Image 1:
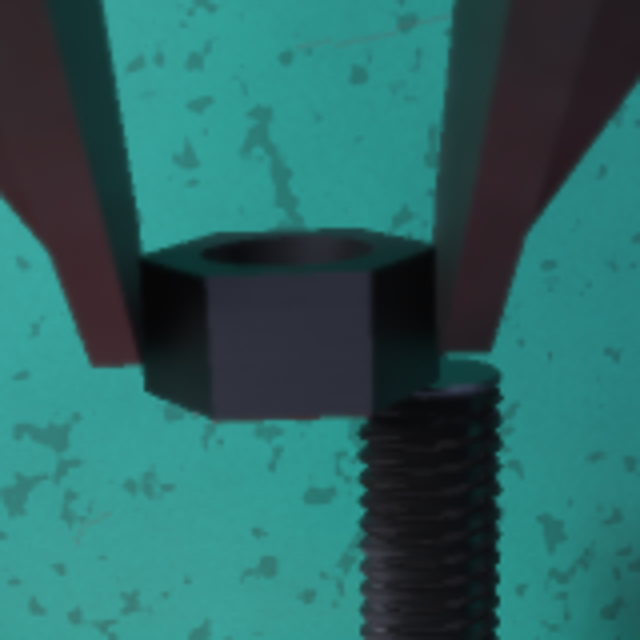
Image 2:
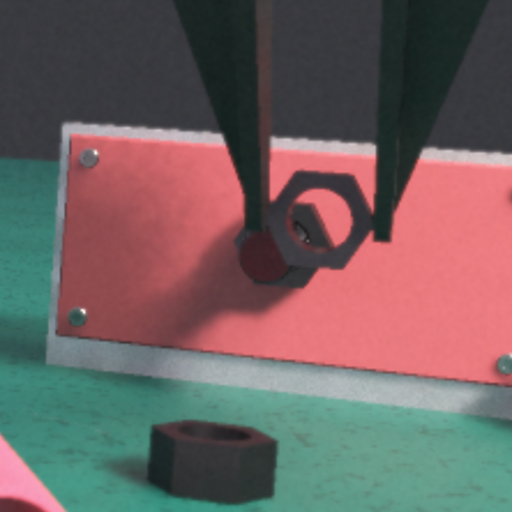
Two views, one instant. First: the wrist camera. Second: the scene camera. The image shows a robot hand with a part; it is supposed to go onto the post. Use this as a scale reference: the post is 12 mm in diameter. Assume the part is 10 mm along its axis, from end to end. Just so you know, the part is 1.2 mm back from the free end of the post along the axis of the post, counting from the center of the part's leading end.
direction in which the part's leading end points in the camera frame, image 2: [0.32, -0.06, 0.94]

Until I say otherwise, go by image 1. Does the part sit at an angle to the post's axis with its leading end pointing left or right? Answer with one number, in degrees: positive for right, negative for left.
0
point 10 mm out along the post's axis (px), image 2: [260, 260]
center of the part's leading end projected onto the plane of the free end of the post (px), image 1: [292, 404]
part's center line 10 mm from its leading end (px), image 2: [318, 220]
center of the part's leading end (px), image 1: [292, 388]
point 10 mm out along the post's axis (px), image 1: [430, 244]

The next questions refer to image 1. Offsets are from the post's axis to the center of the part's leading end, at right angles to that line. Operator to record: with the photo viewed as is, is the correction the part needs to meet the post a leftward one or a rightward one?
Rightward

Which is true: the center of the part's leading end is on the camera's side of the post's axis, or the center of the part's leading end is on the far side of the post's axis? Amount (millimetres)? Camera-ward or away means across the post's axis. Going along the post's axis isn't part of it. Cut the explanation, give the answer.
camera's side, 10 mm

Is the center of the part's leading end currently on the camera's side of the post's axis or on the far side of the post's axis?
camera's side
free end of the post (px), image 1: [430, 371]

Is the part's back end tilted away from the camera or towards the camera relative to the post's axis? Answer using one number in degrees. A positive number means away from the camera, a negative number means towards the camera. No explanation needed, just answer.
0
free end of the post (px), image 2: [265, 256]
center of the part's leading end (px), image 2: [322, 217]
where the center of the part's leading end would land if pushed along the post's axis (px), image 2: [323, 217]
